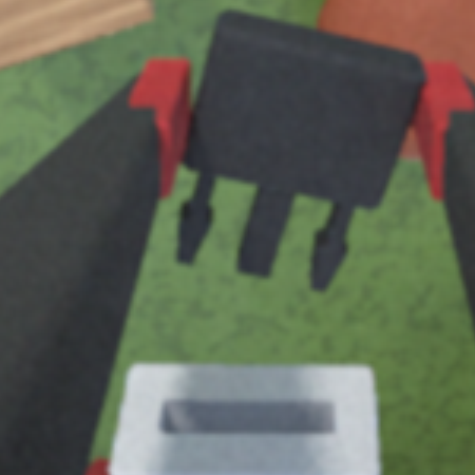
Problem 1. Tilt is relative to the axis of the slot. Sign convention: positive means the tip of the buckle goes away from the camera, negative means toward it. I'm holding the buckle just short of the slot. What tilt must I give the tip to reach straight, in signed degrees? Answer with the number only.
5.8

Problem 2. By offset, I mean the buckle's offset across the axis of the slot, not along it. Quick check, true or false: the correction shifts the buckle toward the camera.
True

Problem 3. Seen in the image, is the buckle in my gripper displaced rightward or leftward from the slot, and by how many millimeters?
Rightward, 1.3 mm

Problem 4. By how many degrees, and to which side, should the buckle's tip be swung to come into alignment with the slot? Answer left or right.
15.3 degrees, right

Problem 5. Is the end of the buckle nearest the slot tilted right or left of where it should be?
left

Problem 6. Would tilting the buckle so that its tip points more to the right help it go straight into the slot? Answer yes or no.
yes
